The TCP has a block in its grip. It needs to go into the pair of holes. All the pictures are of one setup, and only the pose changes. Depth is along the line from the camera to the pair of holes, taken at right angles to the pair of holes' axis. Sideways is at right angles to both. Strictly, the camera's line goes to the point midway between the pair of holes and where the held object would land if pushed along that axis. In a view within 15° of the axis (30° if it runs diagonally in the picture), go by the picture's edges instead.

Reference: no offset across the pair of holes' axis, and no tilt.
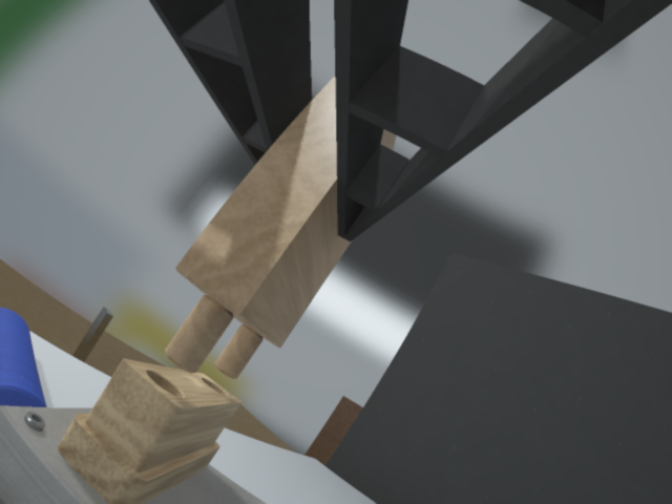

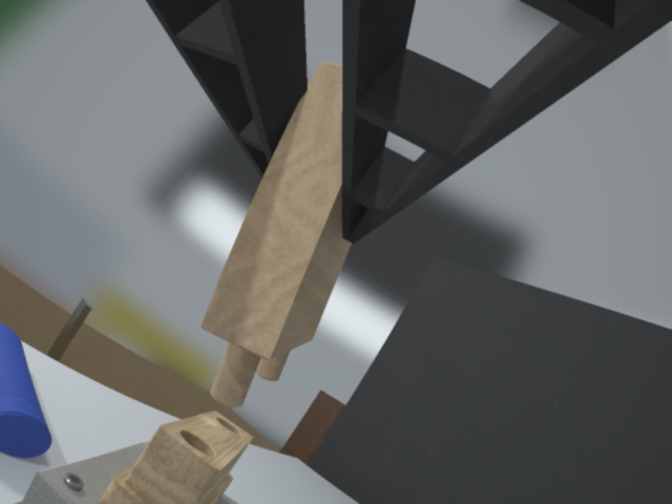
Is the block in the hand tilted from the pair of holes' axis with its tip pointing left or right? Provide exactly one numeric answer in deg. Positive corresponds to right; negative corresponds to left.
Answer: 12
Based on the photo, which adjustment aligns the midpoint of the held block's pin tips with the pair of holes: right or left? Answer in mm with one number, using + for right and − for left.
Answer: 0
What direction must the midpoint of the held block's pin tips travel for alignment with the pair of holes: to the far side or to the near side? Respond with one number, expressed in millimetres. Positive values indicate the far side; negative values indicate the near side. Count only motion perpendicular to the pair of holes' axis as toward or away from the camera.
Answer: -3
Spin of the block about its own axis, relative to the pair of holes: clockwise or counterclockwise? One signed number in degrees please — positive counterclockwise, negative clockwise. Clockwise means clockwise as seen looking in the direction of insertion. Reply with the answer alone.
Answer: -4
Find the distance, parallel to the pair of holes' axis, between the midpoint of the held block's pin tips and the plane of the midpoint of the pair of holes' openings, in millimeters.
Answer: 14 mm

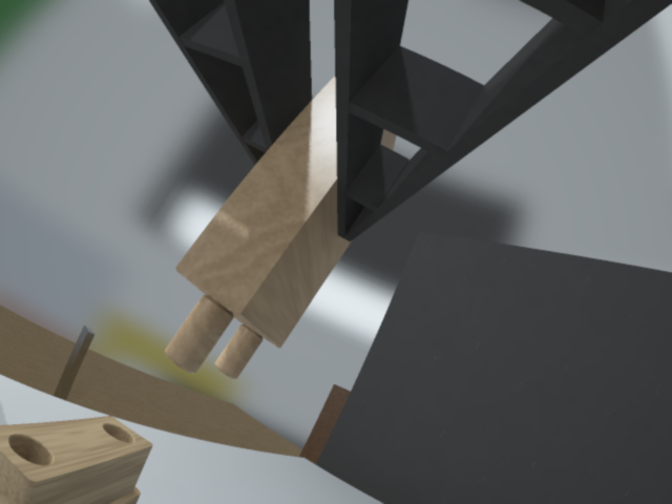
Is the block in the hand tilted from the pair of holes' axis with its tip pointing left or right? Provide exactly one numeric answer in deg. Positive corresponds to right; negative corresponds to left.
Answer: -7
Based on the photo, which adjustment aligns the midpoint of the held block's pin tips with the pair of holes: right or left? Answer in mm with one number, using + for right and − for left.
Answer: -18
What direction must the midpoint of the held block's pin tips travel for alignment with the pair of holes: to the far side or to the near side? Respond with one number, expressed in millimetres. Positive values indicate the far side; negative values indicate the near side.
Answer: -10
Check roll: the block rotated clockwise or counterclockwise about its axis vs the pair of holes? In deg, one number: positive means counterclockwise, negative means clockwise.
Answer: -2
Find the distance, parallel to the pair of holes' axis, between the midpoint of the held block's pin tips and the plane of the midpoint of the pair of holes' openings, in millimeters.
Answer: 25 mm

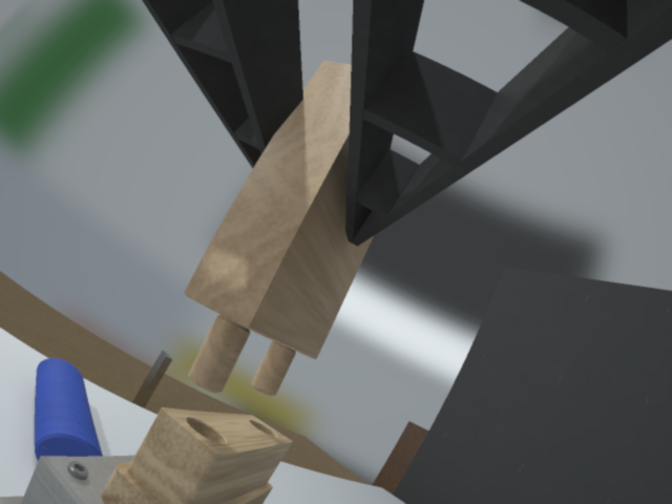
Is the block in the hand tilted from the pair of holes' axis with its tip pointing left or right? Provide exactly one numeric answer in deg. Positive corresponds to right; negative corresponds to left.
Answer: 5
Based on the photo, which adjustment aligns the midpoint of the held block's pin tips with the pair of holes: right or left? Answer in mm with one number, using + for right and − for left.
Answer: 5
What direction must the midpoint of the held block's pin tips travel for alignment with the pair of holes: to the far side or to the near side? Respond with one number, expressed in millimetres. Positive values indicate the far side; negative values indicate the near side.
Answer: -2
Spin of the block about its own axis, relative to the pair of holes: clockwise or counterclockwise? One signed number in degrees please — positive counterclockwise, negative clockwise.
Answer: 0
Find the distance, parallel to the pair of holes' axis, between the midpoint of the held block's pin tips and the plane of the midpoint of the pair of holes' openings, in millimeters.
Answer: 8 mm

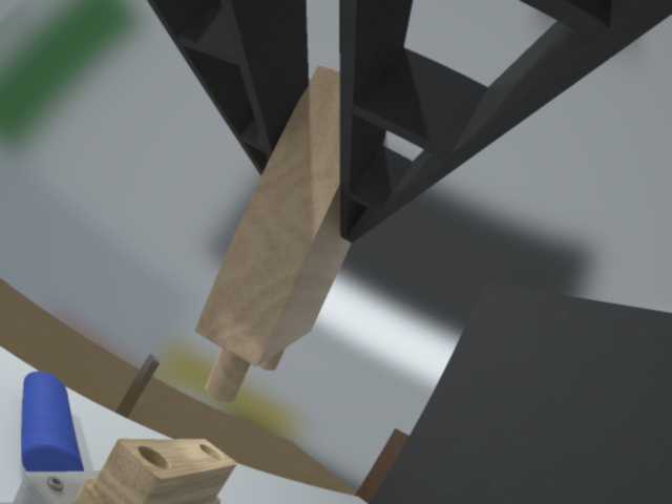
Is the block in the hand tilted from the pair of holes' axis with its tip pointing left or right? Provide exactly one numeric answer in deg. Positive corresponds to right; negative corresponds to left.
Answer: 8
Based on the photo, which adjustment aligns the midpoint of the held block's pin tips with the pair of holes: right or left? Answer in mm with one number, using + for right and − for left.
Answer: -3
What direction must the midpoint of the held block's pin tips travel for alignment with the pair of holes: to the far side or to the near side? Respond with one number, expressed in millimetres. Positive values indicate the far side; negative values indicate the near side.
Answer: 1
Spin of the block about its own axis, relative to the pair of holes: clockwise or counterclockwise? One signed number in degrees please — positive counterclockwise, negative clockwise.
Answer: 9
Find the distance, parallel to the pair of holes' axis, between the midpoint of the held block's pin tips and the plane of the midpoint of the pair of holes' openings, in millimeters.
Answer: 27 mm

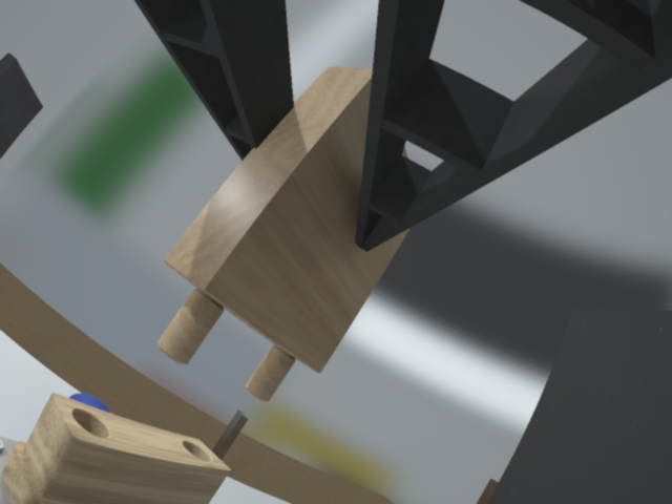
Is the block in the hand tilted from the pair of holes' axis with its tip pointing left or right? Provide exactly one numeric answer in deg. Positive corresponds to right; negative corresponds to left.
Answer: -1
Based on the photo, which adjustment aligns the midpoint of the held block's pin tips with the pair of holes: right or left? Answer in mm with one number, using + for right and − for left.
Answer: -5
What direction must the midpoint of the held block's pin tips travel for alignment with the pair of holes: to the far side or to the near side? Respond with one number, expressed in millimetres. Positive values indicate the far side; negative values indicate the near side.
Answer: -4
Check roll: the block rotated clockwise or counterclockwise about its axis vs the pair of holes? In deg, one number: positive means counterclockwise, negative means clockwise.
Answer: 1
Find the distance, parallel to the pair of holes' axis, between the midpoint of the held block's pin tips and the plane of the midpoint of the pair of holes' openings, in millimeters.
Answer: 20 mm

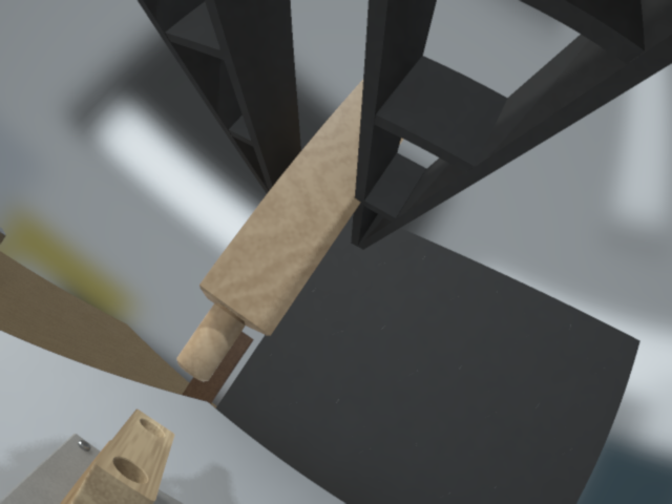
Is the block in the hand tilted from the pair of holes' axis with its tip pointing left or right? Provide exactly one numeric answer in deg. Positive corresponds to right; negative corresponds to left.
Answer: 0
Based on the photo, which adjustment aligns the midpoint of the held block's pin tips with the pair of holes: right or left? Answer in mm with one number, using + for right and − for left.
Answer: 1
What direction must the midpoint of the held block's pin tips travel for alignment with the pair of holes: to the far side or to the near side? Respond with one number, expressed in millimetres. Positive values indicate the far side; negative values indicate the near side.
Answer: 7
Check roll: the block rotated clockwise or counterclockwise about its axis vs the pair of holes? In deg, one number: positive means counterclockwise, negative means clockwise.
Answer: 0
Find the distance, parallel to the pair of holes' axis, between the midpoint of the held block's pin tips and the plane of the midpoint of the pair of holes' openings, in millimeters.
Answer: 28 mm
